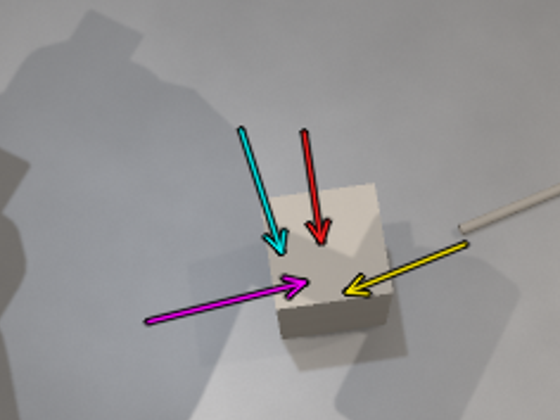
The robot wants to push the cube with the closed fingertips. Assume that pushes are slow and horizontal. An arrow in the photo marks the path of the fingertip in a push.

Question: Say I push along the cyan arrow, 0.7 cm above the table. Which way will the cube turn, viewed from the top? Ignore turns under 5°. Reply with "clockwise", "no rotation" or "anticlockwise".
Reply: anticlockwise

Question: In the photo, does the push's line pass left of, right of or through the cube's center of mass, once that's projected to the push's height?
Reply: Left of it

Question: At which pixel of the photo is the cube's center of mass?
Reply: (325, 264)

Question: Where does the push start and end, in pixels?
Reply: From (241, 129) to (281, 251)
